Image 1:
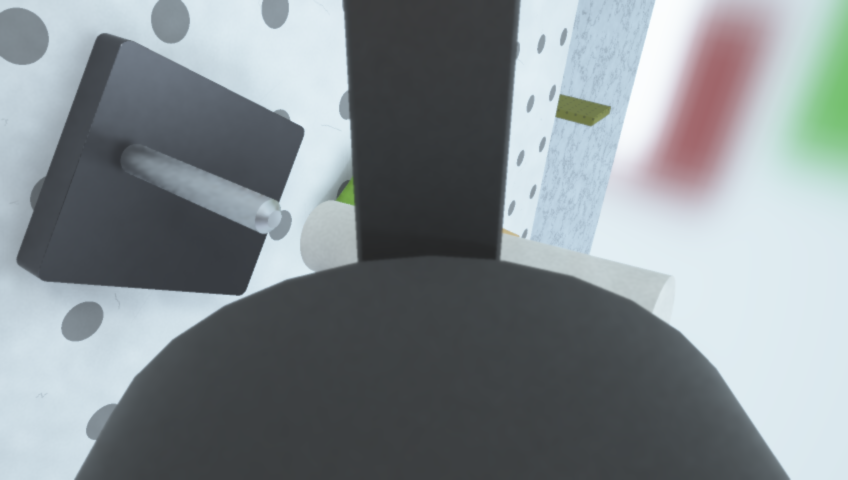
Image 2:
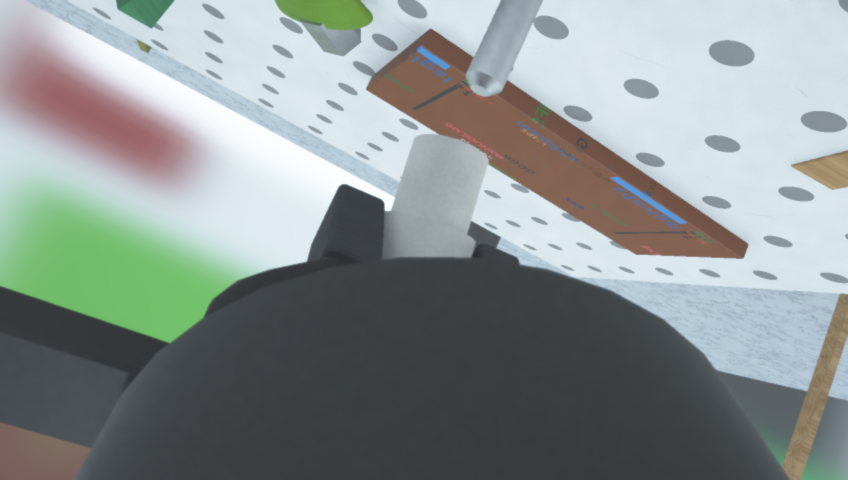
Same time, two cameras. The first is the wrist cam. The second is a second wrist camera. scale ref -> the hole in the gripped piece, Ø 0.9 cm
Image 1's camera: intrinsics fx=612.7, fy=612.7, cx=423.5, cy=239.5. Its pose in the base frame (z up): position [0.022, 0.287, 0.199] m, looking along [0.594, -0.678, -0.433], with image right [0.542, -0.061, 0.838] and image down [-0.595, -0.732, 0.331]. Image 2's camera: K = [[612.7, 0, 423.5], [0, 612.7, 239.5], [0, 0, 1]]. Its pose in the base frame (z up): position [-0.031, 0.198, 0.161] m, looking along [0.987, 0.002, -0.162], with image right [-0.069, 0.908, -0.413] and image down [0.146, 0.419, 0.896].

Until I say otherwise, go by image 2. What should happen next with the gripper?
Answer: Swing the gripped piece's rear end 7.4° left, pivoting on its leading end. Move the gripped piece 1.5 mm towards the camera. Then push it straight on.
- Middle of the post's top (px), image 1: [274, 219]
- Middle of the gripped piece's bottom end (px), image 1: [325, 236]
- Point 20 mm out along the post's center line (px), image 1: [342, 248]
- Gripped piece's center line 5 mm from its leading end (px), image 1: [342, 241]
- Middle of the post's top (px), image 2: [480, 90]
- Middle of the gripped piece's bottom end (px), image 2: [451, 150]
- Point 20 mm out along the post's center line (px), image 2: [441, 174]
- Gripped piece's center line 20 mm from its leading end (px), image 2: [422, 240]
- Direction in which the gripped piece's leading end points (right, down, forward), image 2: [0.29, -0.94, 0.15]
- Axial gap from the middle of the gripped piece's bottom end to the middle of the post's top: 14.0 mm
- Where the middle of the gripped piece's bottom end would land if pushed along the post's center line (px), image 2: [477, 92]
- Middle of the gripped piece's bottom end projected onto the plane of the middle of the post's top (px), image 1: [279, 216]
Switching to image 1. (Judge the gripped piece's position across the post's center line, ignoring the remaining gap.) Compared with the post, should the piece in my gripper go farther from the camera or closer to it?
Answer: It should go closer to the camera.
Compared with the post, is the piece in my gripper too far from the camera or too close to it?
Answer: It's too far from the camera.
